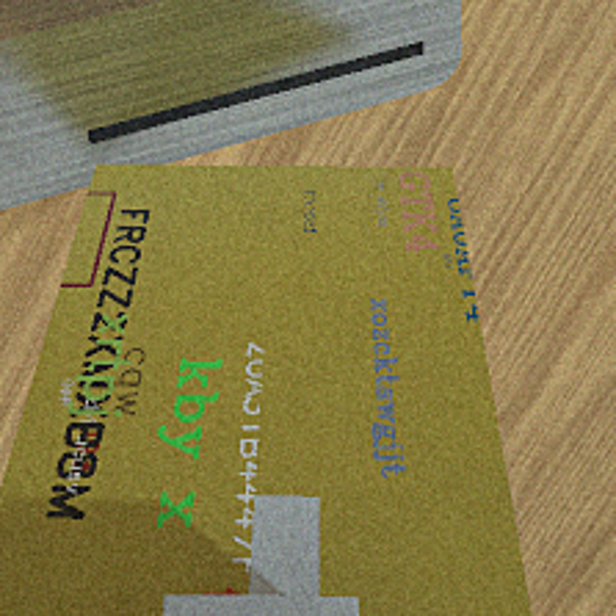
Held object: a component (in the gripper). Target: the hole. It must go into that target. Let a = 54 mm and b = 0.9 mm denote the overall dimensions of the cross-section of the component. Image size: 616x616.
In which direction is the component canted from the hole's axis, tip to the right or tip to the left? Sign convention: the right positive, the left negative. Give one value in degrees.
19
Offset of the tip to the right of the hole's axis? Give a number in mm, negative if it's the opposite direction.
-3.6
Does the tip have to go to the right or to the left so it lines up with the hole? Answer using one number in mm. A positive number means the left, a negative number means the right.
-3.6
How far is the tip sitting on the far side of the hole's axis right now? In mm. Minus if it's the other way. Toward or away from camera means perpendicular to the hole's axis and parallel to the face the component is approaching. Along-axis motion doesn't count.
5.7
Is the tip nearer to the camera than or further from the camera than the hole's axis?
further
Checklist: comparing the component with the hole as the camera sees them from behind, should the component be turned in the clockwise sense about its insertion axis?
No
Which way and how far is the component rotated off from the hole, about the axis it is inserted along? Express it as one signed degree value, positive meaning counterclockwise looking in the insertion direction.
-5°
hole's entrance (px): (264, 90)
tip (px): (274, 167)
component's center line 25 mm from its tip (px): (266, 305)
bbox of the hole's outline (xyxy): [87, 40, 424, 144]
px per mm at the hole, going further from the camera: 5.1
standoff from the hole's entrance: 10.4 mm
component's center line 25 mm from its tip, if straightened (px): (329, 289)
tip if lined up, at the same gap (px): (283, 129)
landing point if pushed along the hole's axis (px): (255, 126)
